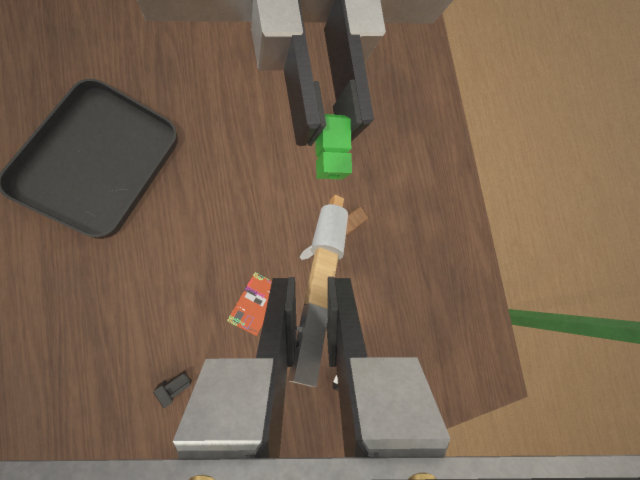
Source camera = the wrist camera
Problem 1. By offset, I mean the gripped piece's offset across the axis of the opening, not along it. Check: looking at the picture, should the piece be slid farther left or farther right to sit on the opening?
Farther left

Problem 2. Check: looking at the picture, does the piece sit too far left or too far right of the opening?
Too far right

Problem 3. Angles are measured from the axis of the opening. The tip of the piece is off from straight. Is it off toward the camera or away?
away

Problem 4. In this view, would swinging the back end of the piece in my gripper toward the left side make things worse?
Yes

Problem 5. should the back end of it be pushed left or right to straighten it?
right

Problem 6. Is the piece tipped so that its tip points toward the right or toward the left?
Its tip points toward the right.
